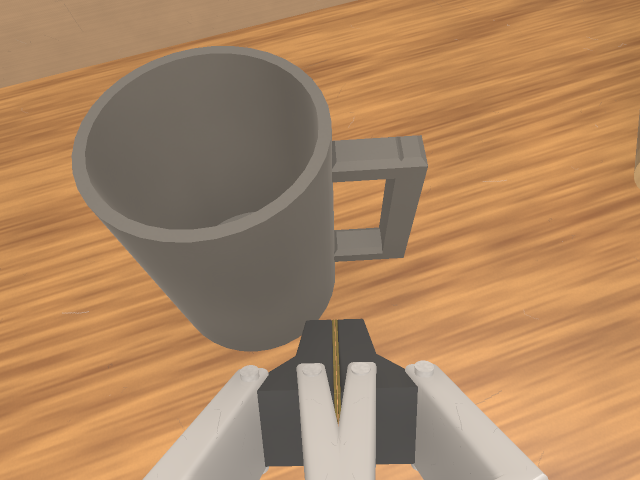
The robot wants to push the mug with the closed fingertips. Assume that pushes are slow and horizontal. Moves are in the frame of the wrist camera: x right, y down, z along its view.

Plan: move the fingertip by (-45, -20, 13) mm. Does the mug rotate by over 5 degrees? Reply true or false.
true

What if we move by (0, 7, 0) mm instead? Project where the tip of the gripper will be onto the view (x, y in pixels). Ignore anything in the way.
(337, 375)

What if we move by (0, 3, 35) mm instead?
(332, 338)

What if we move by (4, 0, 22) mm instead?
(344, 336)

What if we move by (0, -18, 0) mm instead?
(335, 295)

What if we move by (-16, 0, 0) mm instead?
(285, 352)

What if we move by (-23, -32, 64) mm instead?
(280, 245)

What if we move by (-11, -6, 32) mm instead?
(304, 315)

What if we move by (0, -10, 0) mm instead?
(335, 318)
